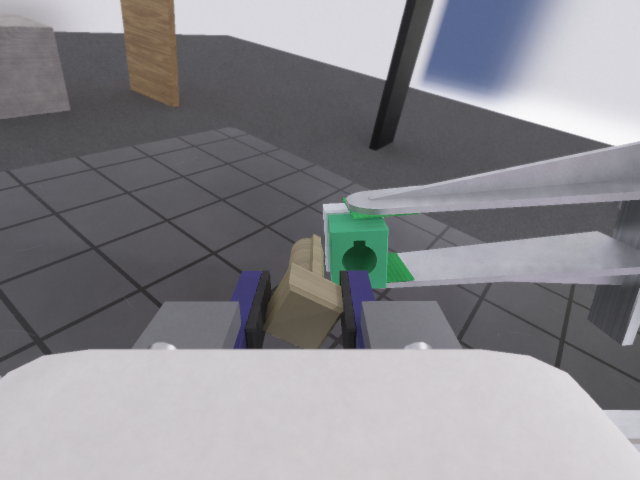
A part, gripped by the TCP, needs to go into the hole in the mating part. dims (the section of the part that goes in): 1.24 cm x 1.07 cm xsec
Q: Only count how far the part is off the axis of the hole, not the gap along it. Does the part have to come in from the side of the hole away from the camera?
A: No

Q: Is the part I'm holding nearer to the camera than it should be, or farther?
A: It's nearer than it should be.

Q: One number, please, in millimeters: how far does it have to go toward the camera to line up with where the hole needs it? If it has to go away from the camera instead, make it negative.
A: -6 mm

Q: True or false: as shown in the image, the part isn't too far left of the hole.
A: False

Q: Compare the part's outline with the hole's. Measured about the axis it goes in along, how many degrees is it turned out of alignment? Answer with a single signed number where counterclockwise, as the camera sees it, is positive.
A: -31 degrees

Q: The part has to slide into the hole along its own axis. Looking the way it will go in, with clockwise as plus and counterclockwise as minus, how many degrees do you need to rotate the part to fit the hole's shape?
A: -31°

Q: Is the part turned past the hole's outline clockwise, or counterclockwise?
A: clockwise
